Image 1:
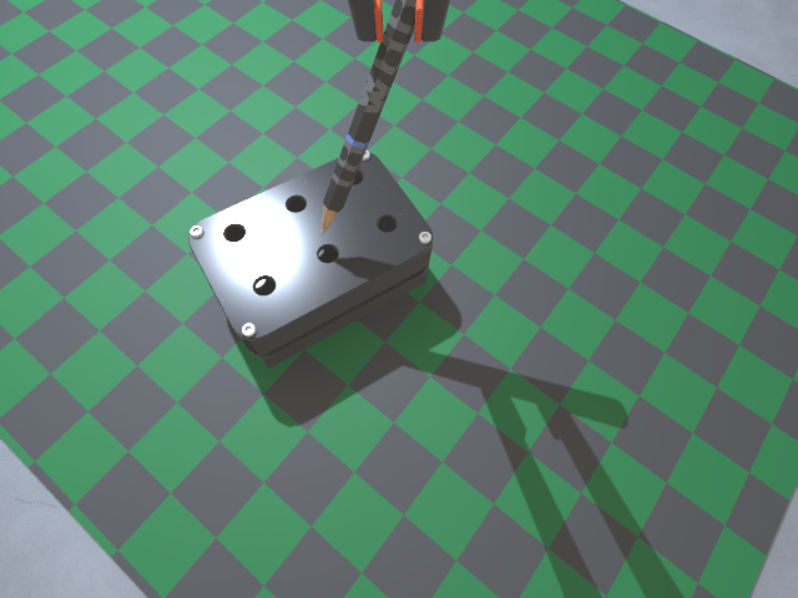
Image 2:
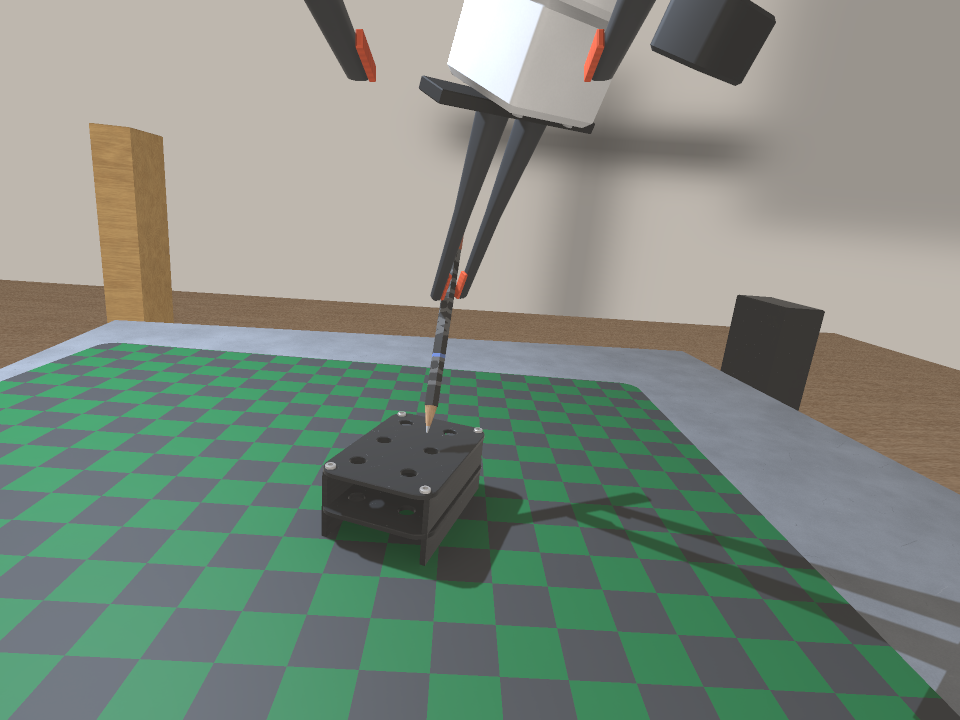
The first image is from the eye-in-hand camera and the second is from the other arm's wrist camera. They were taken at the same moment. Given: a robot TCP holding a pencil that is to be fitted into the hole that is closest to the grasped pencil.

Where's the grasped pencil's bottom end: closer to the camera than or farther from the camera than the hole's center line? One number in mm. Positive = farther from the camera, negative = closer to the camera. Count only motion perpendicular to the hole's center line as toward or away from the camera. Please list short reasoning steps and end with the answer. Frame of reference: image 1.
Image 1: leading end at [321, 235], hole at [327, 253]
Image 2: leading end at [427, 433], hole at [431, 450]
Let g be the gap along the axis, d the offset away from image 1's camera, and s the offset to the right in image 1
s ≈ -1.0 mm
In image 1 it looks 8.0 mm out along the axis: 0.5 g + 0.87 d = 8.0
In image 2 it looks 9.6 mm out along the axis: 0.9 g + 0.27 d + 0.33 s = 9.6
Solving: g = 10.0 mm, d = 3.4 mm
Answer: 3.4

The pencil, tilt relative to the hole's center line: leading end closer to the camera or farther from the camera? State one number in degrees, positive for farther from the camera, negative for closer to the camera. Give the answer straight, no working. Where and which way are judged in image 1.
-16

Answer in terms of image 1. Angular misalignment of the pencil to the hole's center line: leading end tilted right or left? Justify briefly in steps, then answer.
Leading end at [321, 235]
50 mm back along its center line: [362, 128]
If it were straight, that would be at [305, 153]
The difference has a component of 62.6 px right
At about 2.96 px/mm, that's 62.6 / 2.96 = 21.1 mm
Its rear end leans asin(21.1 / 50) = 25° that way, so its leading end points left
Answer: left
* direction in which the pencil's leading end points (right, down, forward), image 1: [-0.38, 0.67, 0.64]
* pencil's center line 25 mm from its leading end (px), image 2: [433, 390]
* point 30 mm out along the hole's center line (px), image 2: [435, 401]
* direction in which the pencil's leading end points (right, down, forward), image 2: [-0.13, 0.96, -0.24]
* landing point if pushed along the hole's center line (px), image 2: [425, 449]
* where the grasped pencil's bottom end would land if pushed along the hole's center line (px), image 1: [324, 247]
